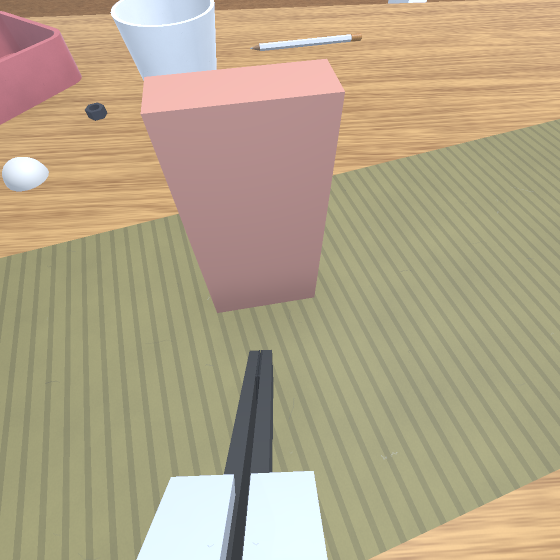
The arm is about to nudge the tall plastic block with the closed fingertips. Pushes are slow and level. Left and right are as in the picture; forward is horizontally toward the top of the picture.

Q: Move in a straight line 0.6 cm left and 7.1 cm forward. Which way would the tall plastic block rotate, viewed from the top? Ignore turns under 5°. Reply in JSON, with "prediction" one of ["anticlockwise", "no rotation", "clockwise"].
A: {"prediction": "clockwise"}

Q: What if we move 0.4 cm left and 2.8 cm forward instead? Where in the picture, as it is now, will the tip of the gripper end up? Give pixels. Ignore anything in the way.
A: [255, 317]

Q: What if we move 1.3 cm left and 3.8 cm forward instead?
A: [242, 302]
